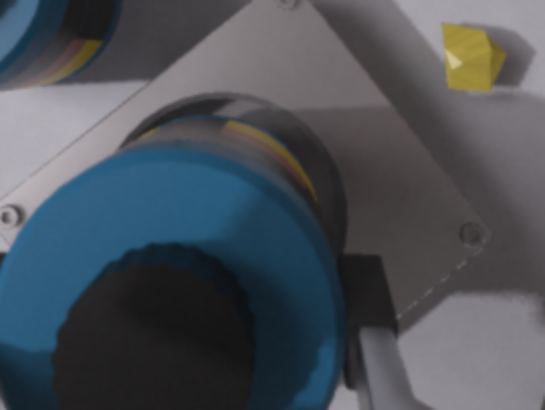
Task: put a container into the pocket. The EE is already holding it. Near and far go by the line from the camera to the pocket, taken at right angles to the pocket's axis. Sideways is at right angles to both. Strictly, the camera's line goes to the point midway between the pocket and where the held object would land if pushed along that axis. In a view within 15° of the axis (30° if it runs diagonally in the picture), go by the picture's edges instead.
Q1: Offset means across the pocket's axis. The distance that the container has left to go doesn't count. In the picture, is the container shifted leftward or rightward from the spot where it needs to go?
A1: It's shifted leftward.
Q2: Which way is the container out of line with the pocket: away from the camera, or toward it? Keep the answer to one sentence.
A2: It is out of line away from the camera.
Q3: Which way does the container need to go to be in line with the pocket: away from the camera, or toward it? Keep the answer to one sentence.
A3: It needs to go toward the camera.
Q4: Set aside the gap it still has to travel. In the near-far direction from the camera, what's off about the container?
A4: It's too far from the camera.
